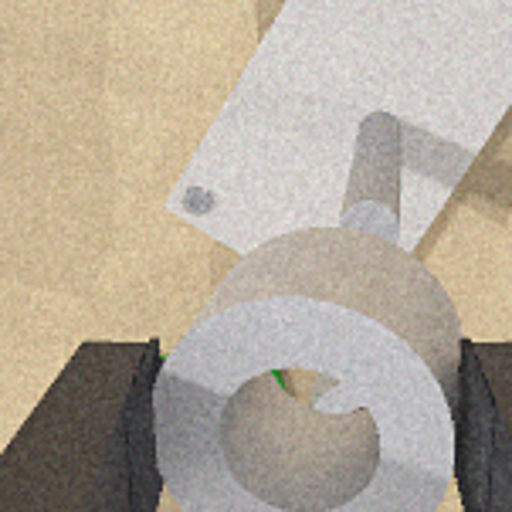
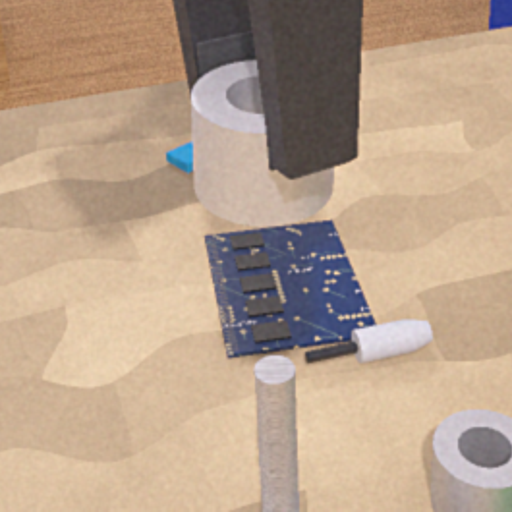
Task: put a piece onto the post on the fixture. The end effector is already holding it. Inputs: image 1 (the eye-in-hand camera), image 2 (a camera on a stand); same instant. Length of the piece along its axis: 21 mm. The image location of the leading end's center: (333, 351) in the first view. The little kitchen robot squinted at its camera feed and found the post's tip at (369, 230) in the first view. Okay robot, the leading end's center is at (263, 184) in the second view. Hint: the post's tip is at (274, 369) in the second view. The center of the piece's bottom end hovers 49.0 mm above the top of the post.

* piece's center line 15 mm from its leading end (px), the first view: (309, 414)
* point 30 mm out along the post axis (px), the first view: (360, 302)
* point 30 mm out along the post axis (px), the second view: (270, 256)
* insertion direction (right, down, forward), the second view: [0.04, 0.92, 0.40]
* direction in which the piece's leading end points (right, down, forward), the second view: [0.00, 0.88, 0.47]
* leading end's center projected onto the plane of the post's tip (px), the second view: (272, 377)
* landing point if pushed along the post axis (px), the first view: (354, 218)
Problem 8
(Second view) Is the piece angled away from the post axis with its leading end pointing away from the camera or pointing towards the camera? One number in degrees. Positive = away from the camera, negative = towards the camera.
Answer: 4
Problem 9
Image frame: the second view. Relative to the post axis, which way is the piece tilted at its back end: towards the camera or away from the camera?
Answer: towards
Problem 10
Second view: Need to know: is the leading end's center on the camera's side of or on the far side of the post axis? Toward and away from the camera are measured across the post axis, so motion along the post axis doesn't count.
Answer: camera's side
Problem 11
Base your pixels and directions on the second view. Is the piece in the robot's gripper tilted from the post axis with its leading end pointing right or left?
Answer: left
